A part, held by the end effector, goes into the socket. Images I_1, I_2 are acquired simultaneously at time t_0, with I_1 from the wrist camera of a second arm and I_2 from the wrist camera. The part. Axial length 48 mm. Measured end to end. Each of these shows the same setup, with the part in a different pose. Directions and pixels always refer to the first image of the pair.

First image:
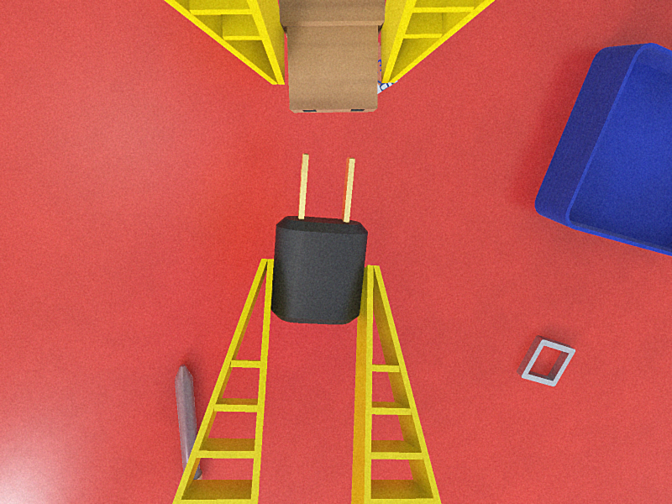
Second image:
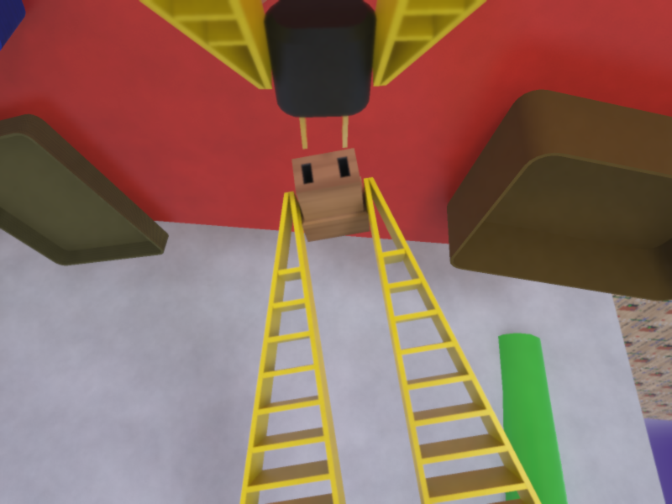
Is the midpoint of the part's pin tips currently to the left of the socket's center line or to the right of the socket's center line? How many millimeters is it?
left, 1.6 mm
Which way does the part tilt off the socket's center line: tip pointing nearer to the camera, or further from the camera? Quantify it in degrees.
further, 1 deg
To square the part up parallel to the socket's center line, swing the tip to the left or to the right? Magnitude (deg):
left, 6 deg
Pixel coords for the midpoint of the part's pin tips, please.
(328, 155)

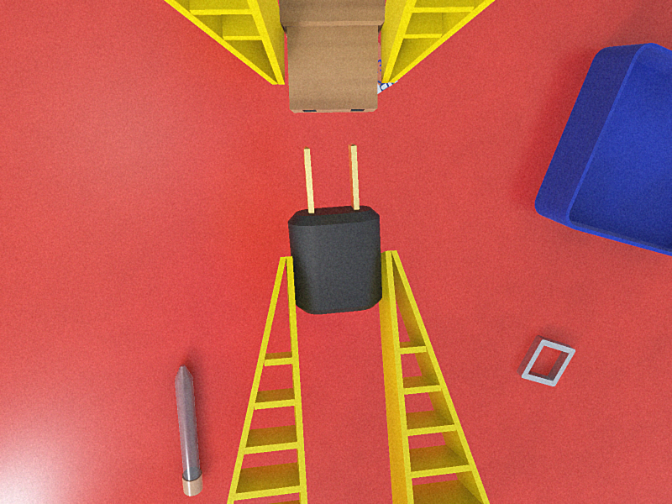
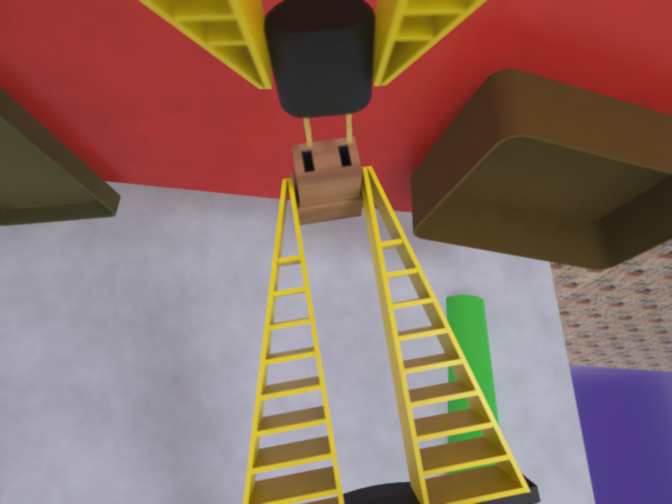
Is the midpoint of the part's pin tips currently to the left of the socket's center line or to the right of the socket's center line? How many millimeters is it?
left, 1.3 mm
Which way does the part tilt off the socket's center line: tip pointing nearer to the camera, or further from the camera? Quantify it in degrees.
nearer, 3 deg
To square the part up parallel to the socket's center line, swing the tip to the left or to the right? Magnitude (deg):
right, 3 deg
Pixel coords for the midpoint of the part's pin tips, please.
(329, 145)

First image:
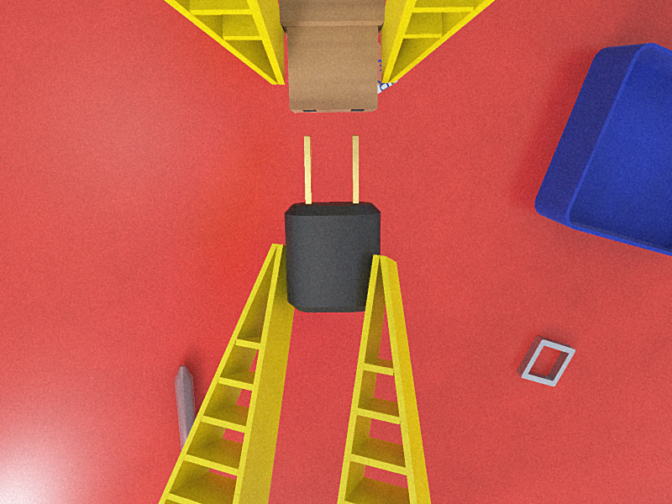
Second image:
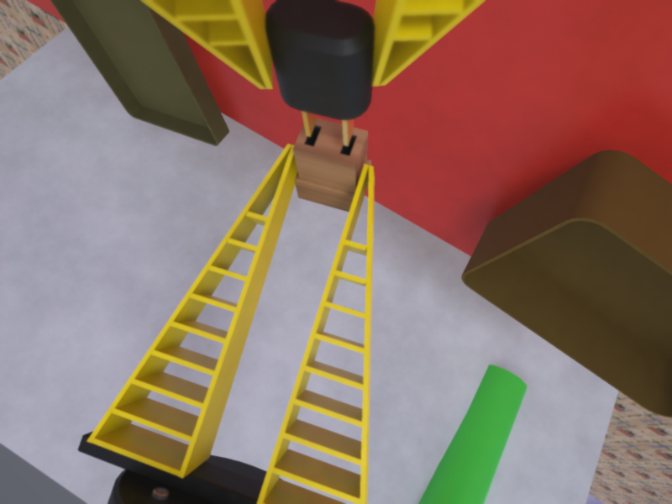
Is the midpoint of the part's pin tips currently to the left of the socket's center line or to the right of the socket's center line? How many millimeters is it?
left, 0.7 mm
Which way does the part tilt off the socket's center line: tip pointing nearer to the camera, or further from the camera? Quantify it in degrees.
further, 2 deg
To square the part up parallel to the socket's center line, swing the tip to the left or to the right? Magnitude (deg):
0 deg
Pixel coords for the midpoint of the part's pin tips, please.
(331, 135)
